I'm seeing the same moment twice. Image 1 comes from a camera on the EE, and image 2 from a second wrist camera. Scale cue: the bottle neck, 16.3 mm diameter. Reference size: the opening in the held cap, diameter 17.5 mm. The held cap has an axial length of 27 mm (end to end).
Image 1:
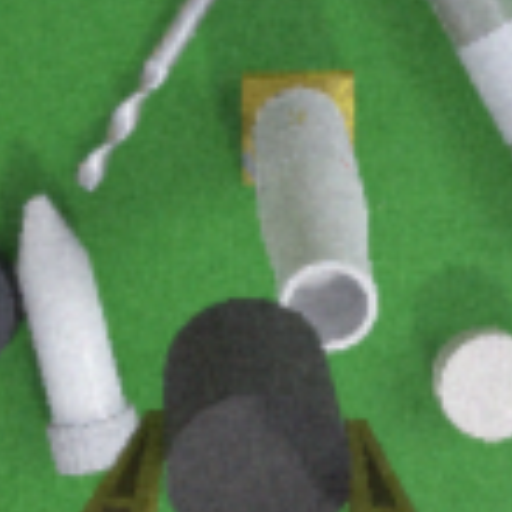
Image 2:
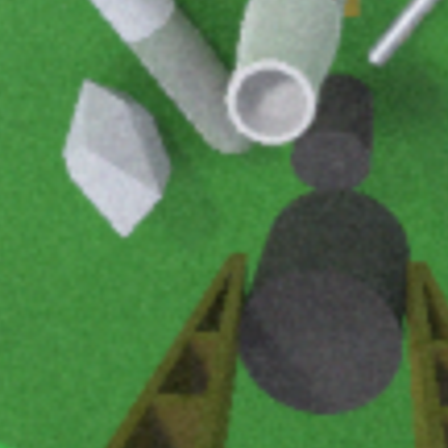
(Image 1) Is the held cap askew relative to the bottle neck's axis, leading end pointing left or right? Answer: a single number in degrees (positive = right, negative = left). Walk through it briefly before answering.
Leading end at (245, 370)
20 mm back along its center line: (255, 446)
If it were straight, that would be at (248, 444)
The difference has a component of 6.5 px right
At about 8.07 px/mm, that's 6.5 / 8.07 = 0.8 mm
Its back end leans asin(0.8 / 20) = 2° that way, so its leading end points left
So: -2
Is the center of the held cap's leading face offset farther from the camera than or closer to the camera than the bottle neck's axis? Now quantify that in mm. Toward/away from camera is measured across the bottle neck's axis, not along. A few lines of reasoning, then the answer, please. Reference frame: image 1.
Image 1: leading end at (245, 370), bottle neck at (328, 307)
Image 2: leading end at (337, 253), bottle neck at (270, 103)
Let g be the gap along the axis, d the offset away from image 1's camera, and s the offset to the right in image 1
s ≈ -13.3 mm
In image 1 it looks 6.7 mm out along the axis: 0.42 g + 0.9 d + 0.06 s = 6.7
In image 2 it looks 19.6 mm out along the axis: 0.37 g - 0.86 d + 0.34 s = 19.6
Solving: g = 40.6 mm, d = -10.6 mm
So: closer, 10.6 mm
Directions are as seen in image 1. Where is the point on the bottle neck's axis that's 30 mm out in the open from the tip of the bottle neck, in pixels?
(342, 392)
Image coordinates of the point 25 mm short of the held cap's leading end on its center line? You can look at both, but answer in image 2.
(321, 336)
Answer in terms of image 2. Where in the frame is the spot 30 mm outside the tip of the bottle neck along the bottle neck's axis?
(252, 169)
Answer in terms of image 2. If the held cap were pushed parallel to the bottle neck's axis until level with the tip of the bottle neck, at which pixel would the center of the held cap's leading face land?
(348, 151)
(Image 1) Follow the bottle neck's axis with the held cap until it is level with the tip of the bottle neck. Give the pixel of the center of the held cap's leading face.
(241, 256)
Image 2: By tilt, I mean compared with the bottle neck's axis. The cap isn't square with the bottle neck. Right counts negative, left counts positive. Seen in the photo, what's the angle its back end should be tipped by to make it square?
-2°
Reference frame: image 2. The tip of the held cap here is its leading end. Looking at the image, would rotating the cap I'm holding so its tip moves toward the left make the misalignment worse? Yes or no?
No
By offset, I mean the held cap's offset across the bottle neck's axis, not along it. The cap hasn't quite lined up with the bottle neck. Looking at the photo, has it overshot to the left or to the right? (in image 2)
It has overshot to the right.
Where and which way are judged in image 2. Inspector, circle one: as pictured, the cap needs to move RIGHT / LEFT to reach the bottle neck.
Left
